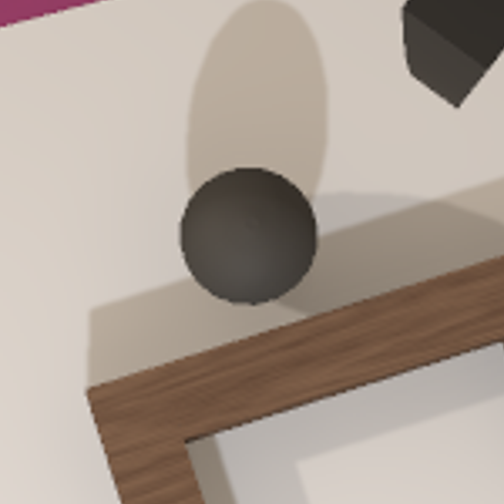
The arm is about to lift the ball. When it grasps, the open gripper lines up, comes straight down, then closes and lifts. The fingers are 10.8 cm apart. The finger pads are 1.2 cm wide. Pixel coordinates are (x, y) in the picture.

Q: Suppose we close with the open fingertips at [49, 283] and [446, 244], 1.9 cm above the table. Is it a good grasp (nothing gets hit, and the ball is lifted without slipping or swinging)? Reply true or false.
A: true
